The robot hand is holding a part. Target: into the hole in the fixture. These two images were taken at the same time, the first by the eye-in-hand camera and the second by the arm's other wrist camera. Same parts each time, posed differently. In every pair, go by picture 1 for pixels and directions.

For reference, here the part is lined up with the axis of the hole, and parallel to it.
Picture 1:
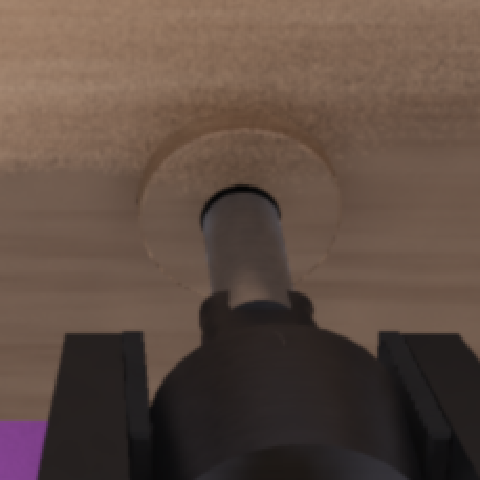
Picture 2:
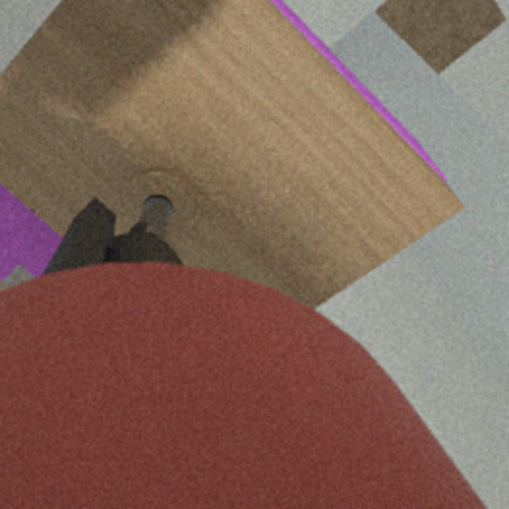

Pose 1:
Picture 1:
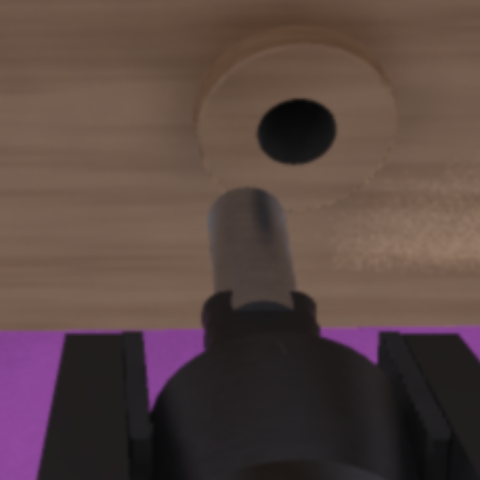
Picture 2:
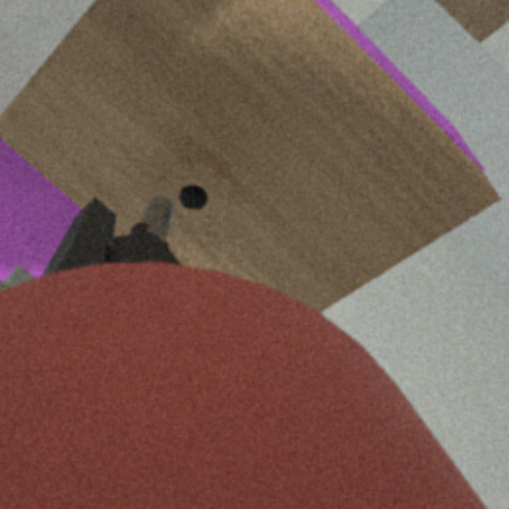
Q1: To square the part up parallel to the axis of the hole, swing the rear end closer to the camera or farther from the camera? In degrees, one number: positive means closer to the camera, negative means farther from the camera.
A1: -1.9

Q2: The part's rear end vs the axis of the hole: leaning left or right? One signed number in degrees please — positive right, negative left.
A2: -0.3

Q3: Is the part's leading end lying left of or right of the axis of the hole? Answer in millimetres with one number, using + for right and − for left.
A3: -7.2

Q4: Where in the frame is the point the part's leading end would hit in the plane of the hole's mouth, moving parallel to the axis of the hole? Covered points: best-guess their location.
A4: (239, 174)

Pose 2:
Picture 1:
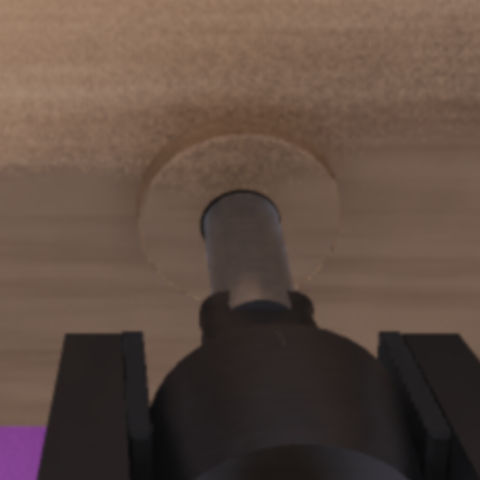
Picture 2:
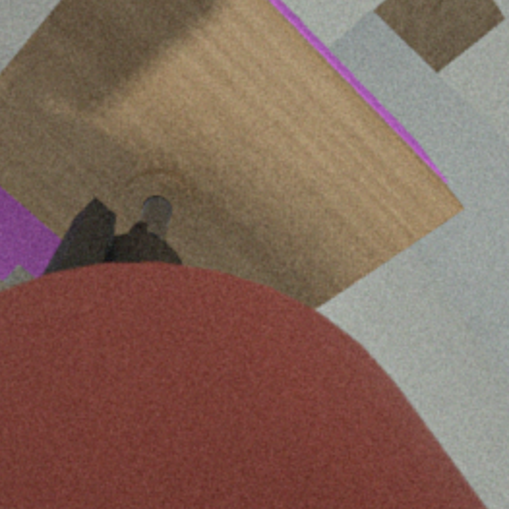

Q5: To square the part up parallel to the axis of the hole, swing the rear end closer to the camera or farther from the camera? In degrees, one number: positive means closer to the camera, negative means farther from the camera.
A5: 0.0

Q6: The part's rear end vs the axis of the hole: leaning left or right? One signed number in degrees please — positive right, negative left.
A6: -0.1

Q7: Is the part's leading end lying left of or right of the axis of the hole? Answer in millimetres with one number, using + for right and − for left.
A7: 0.1

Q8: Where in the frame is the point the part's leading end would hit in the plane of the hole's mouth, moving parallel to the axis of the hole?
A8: (241, 222)

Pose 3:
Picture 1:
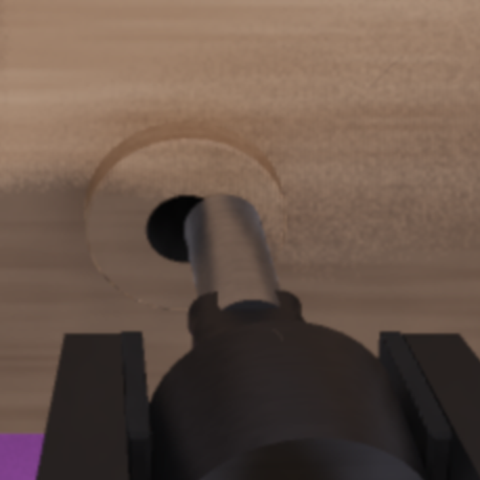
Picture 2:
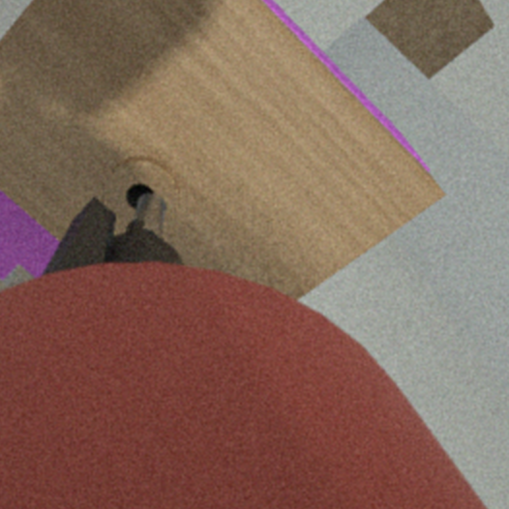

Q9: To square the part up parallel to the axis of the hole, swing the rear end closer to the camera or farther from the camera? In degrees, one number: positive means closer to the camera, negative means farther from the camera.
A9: 0.6

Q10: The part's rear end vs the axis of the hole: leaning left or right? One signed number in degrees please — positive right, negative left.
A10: 2.9

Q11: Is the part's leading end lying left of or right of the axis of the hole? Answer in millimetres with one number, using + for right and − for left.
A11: 4.0

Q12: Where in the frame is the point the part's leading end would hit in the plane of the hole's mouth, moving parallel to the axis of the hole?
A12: (221, 222)

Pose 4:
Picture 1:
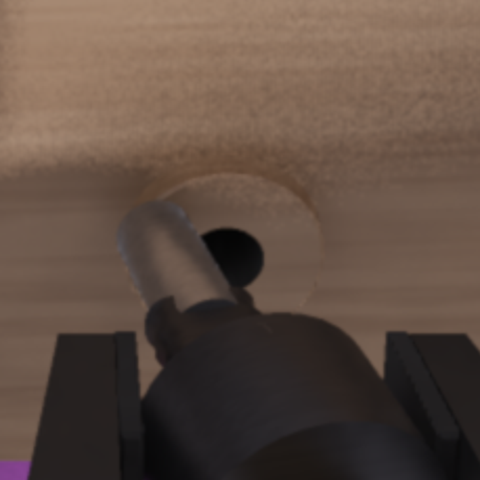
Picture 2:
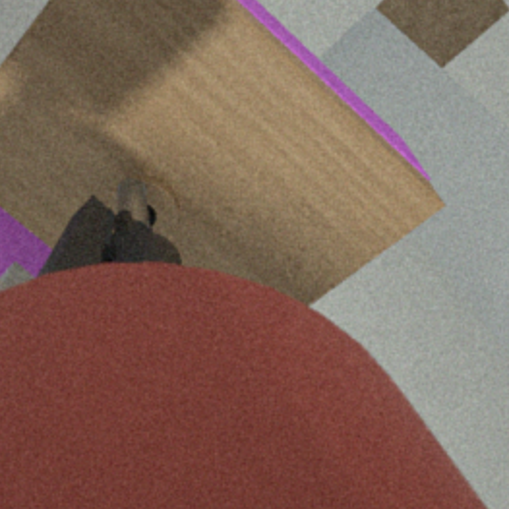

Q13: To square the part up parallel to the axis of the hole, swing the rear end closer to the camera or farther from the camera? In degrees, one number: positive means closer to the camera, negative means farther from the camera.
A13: -0.4

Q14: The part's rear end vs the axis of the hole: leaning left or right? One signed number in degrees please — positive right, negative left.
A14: 13.9

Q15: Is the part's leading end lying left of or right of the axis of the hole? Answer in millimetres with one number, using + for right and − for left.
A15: -7.7

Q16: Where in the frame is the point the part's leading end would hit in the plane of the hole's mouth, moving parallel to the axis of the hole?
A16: (152, 225)

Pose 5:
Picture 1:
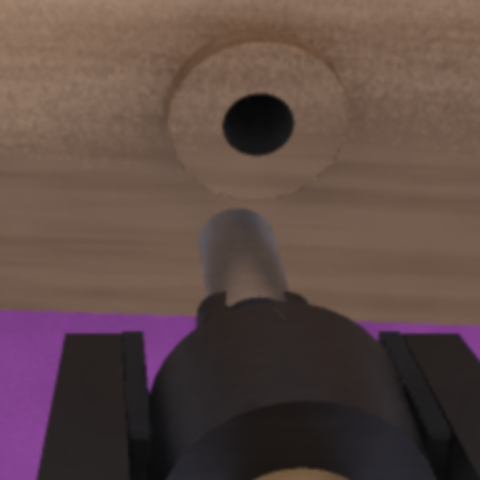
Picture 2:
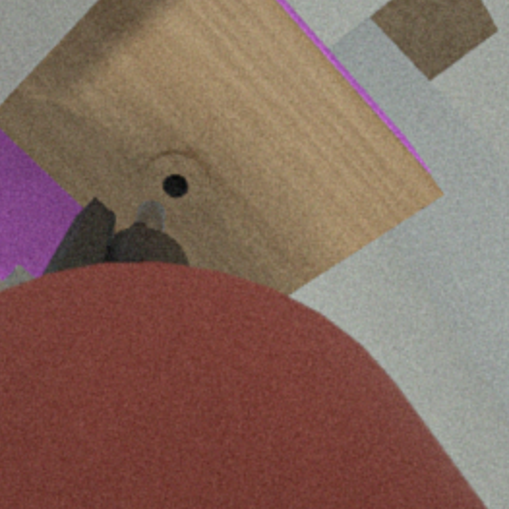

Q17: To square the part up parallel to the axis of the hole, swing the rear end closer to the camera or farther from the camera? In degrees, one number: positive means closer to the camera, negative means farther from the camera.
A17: -5.9

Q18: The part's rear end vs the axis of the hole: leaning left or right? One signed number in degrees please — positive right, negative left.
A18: 1.8

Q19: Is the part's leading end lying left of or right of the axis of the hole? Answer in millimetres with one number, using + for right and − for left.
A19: -4.9

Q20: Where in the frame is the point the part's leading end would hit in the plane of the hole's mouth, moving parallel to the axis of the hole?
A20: (219, 135)
